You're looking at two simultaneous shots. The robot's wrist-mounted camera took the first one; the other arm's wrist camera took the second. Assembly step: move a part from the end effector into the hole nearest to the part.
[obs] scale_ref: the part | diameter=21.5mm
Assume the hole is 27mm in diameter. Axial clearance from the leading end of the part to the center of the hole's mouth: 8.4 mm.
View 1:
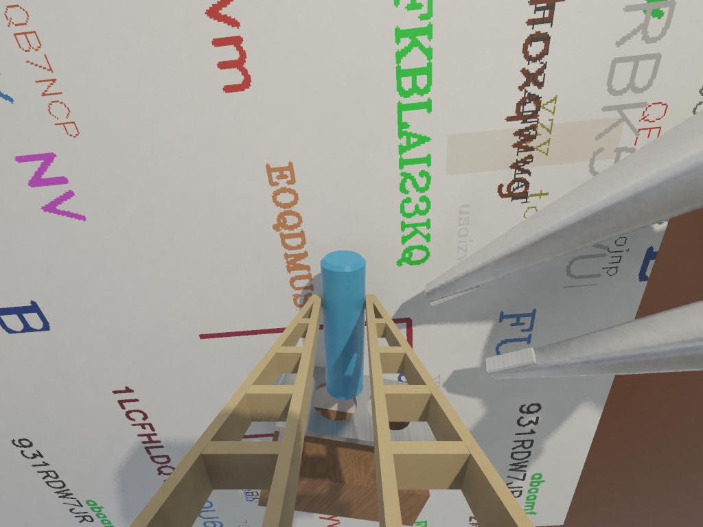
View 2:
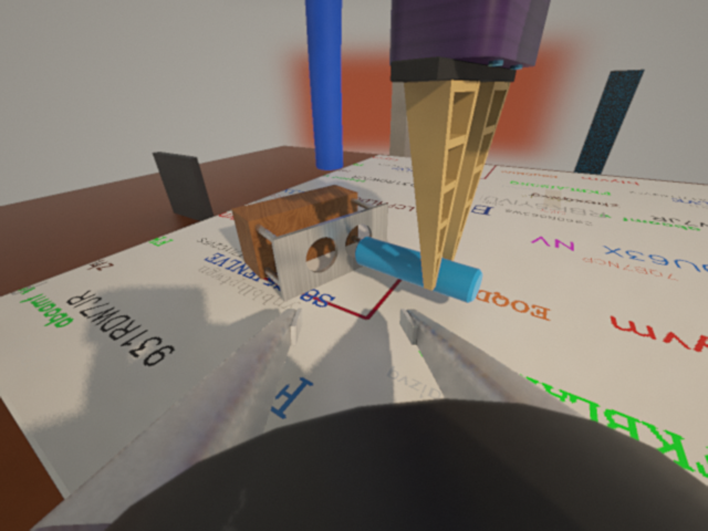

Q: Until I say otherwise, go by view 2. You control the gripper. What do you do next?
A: Swing the part's rear end 8.9° toward the bottom of the picture and 10.3° nearer to the camera, pivoting on its tip. Shift the part 5 mm toward the top of the picture. Then guide it straight in.

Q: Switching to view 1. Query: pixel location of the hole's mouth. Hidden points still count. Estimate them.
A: (334, 400)

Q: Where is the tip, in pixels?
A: (344, 387)

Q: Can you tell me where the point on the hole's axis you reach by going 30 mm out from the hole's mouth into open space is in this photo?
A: (346, 361)

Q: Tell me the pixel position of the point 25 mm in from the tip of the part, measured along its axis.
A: (344, 353)

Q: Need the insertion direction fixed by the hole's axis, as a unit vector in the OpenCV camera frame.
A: [-0.23, 0.88, 0.41]

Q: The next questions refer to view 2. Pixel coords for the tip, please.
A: (362, 250)

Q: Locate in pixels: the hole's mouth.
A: (359, 241)

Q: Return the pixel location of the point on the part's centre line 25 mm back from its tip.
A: (391, 259)

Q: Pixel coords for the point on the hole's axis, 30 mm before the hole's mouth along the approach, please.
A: (387, 255)

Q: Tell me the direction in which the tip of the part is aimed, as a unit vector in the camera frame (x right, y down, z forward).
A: [-0.80, -0.29, 0.53]

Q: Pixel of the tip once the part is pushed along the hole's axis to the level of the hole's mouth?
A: (354, 246)

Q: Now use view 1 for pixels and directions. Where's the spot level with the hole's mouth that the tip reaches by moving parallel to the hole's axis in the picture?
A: (341, 397)
